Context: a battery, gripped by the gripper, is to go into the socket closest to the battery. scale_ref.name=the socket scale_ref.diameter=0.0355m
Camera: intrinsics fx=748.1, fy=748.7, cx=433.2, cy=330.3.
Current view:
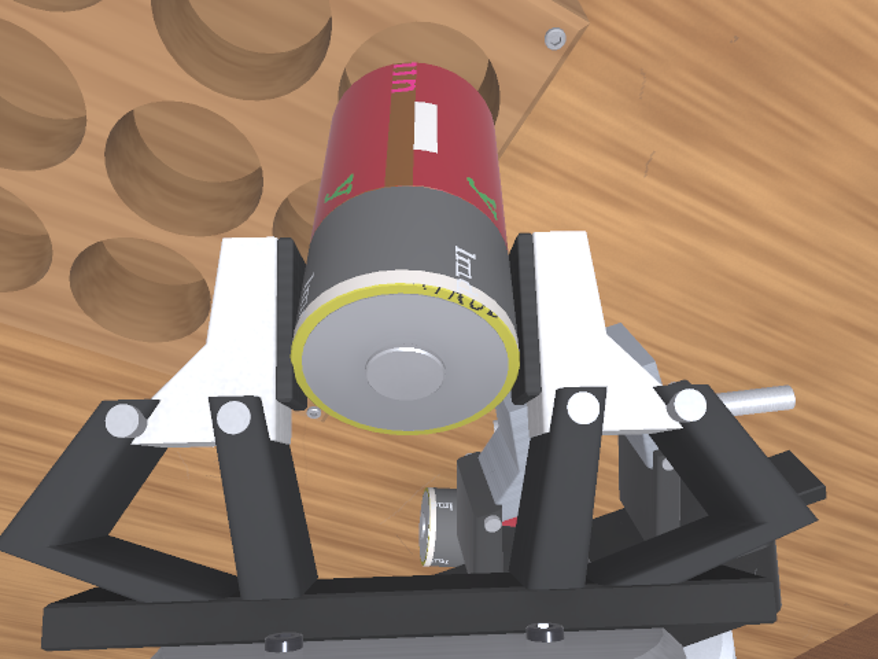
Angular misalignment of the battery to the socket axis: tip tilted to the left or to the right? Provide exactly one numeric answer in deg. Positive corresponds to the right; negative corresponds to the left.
2
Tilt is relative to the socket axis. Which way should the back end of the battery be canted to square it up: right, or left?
It should be canted right.
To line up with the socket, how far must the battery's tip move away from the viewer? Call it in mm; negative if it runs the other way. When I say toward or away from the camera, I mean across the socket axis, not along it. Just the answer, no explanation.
0.8
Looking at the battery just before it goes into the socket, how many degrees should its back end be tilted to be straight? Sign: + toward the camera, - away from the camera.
+4°
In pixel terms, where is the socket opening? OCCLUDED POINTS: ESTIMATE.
(419, 104)
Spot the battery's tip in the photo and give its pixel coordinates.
(412, 139)
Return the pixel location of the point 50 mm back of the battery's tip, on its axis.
(407, 315)
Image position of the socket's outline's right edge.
(500, 100)
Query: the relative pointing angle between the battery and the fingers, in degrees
33 deg
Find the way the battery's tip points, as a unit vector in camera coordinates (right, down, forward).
[0.00, -0.72, 0.69]
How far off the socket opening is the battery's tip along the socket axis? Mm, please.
17.4 mm
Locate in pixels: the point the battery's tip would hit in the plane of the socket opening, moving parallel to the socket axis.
(411, 100)
